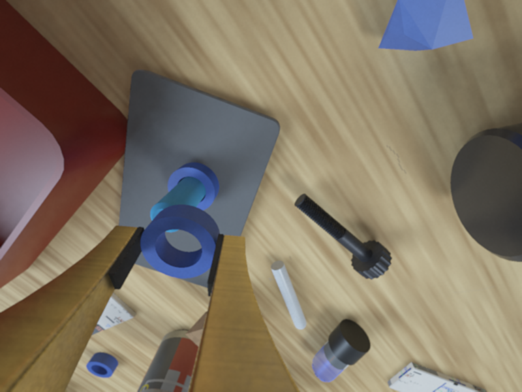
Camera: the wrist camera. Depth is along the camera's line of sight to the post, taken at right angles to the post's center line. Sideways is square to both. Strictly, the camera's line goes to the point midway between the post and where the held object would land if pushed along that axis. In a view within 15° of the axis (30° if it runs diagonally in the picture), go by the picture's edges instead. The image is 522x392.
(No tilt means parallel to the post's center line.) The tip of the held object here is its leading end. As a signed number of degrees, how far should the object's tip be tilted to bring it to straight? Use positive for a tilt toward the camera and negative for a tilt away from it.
+5°

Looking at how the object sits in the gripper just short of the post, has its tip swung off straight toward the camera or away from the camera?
Its tip has swung 5° away from the camera.

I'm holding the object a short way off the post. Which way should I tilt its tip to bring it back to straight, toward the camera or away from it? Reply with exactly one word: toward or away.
toward

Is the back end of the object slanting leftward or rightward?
It slants rightward.

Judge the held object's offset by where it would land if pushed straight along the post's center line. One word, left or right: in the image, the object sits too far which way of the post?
right

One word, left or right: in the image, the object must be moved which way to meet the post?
left
